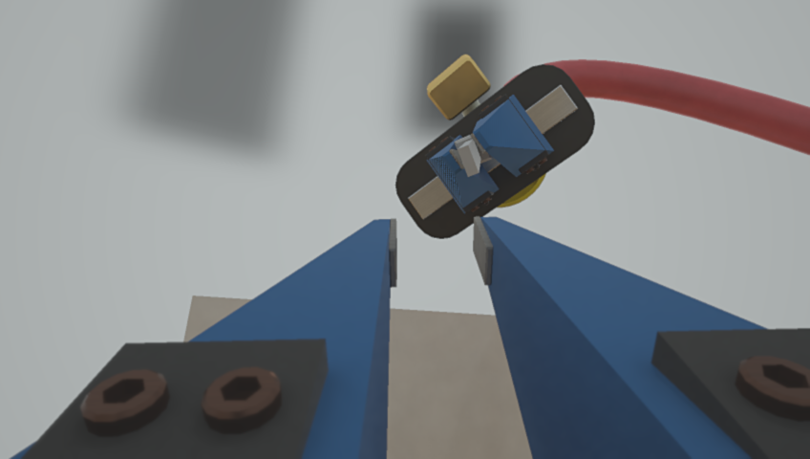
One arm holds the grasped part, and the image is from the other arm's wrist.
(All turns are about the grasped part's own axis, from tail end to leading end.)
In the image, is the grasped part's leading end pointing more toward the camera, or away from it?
Toward
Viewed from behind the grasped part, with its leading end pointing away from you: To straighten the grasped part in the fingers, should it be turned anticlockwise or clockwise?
Clockwise
